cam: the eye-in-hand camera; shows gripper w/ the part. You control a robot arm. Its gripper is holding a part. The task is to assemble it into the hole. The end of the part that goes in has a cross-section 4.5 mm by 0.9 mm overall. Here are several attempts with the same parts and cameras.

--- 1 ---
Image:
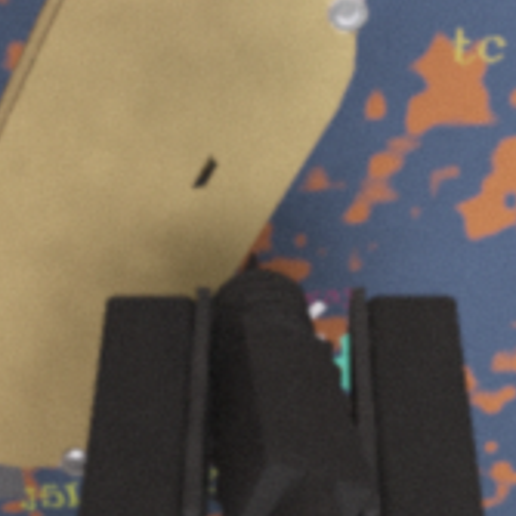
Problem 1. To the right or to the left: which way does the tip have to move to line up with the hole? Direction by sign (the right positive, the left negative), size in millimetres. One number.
-3.5
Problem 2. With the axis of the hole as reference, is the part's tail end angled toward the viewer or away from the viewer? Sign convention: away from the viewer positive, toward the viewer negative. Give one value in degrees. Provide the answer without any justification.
-9.0
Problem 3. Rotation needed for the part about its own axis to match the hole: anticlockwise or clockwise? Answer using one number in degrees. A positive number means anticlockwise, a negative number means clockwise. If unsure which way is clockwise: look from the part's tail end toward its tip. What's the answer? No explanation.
-5.4
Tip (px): (247, 268)
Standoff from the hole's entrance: 21.3 mm

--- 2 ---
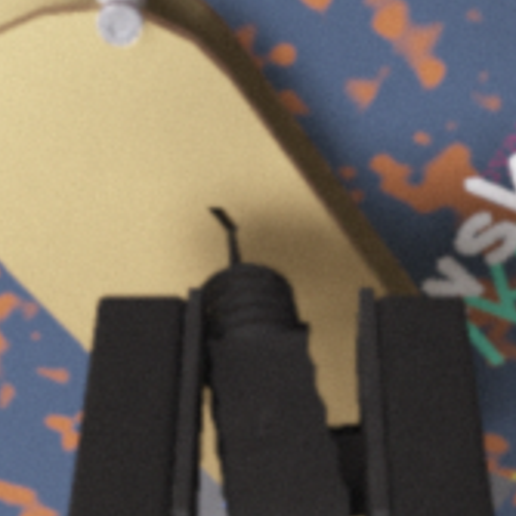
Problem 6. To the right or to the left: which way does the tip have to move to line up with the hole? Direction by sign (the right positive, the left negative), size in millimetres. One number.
-0.6
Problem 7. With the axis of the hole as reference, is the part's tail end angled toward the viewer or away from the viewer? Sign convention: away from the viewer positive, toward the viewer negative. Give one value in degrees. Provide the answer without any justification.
0.4
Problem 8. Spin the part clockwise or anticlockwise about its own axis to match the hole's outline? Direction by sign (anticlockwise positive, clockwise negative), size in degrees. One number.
31.8
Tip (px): (231, 242)
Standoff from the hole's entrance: 6.0 mm

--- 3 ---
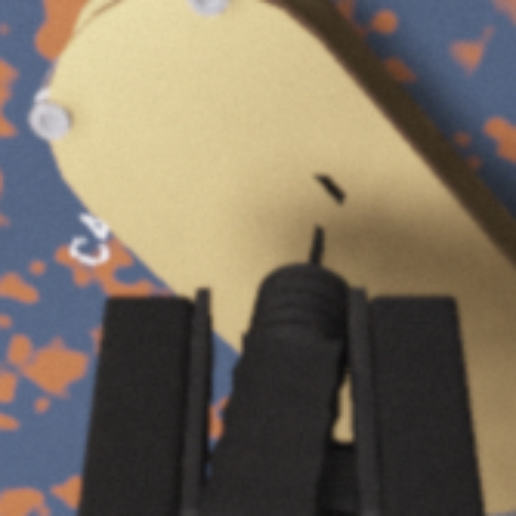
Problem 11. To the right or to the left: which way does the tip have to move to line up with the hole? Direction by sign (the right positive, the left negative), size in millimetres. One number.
0.9
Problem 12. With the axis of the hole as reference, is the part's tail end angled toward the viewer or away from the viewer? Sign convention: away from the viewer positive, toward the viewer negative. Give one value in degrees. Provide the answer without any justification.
4.1
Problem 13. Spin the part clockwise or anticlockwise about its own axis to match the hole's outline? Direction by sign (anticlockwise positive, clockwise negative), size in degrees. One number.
39.9
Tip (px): (320, 239)
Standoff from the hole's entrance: 9.8 mm

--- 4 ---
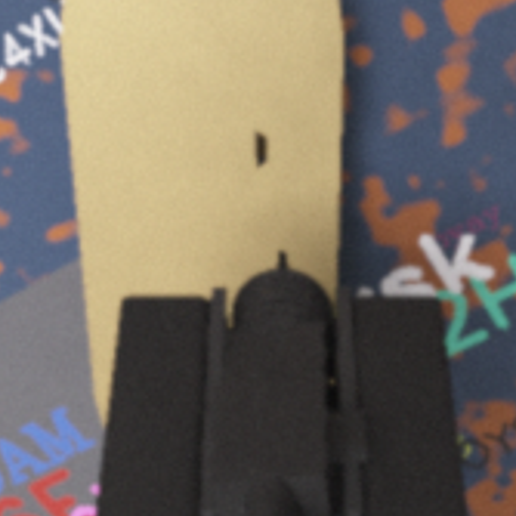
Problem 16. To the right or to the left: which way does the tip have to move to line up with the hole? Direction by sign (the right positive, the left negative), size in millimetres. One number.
-2.9
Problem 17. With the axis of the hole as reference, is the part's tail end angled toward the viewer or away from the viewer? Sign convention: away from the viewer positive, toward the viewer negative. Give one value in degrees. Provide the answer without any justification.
-2.5
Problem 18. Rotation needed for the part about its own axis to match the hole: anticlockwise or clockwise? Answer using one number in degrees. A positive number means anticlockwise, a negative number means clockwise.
-6.8
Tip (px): (284, 266)
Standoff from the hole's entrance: 28.7 mm

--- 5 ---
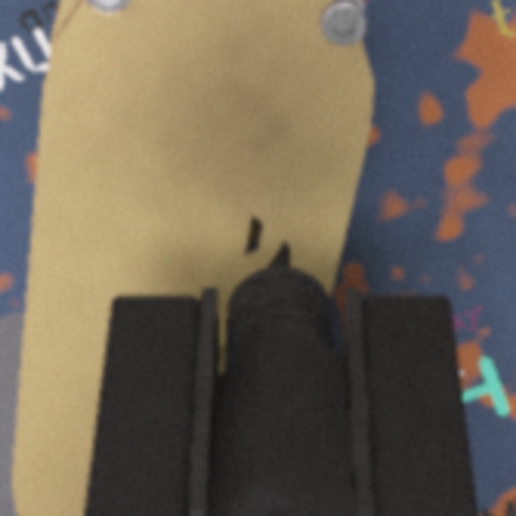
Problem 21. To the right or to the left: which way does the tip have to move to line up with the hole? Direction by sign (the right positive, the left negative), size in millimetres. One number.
-2.4
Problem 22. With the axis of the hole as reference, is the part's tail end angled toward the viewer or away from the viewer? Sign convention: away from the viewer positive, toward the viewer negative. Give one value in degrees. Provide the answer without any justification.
-1.8
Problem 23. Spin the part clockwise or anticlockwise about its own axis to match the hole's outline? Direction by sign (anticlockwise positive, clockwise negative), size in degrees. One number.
18.2
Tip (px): (279, 255)
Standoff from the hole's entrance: 4.2 mm

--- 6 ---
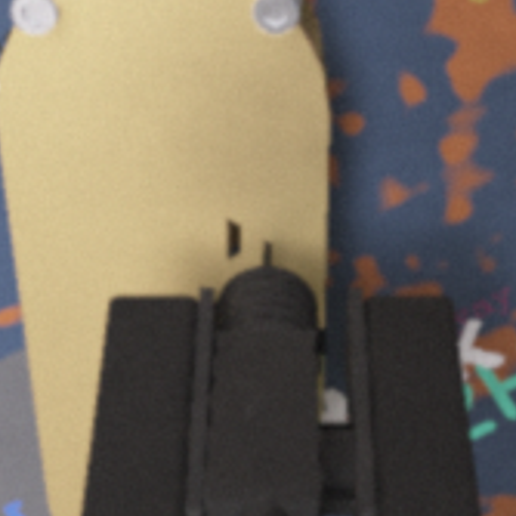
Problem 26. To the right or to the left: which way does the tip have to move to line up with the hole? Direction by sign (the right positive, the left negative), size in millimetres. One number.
-3.8
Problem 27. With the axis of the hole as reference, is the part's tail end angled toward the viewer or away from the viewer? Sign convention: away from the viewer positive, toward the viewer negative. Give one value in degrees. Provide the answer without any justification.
0.0
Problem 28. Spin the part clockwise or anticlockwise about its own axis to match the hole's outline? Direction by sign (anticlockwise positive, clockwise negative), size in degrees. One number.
0.0
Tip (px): (268, 255)
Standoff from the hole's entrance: 1.8 mm

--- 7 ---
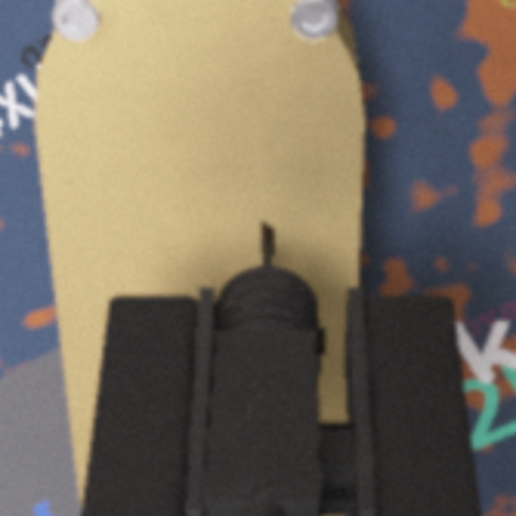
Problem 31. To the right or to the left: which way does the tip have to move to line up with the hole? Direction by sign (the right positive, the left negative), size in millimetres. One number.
0.0
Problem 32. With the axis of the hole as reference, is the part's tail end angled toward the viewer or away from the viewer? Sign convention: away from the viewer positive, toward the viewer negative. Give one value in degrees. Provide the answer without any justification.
0.0
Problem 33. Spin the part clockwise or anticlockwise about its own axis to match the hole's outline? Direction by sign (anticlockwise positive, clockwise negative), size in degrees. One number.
0.0
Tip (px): (268, 255)
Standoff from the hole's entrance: 2.9 mm

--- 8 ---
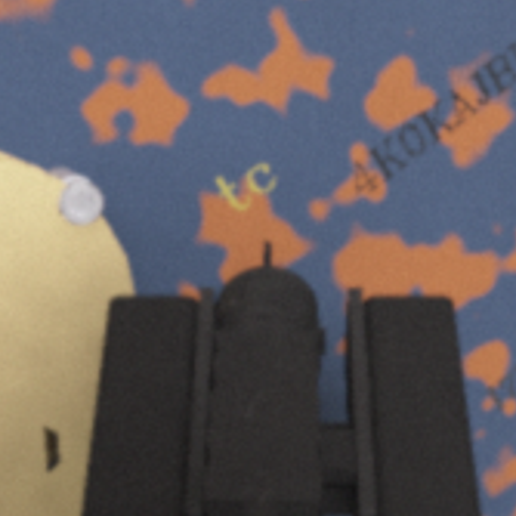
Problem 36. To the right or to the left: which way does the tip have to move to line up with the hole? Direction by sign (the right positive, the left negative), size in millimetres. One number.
-24.3
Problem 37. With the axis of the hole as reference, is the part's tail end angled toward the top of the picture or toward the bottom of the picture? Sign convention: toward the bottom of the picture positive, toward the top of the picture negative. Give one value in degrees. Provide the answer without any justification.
21.6
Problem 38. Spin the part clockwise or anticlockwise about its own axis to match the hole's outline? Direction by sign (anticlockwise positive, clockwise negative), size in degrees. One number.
-2.1
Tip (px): (268, 255)
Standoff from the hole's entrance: 1.5 mm
